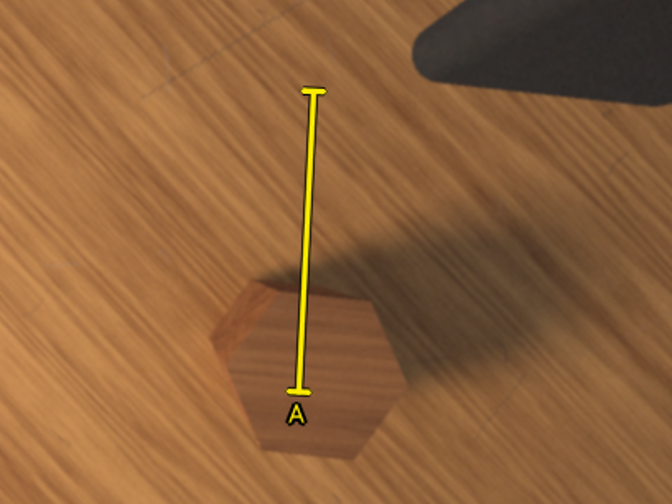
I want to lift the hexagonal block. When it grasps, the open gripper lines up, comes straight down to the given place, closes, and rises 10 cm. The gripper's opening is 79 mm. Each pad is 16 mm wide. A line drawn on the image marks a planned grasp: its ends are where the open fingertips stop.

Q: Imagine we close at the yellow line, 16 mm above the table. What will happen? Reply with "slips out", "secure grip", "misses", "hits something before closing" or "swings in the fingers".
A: hits something before closing
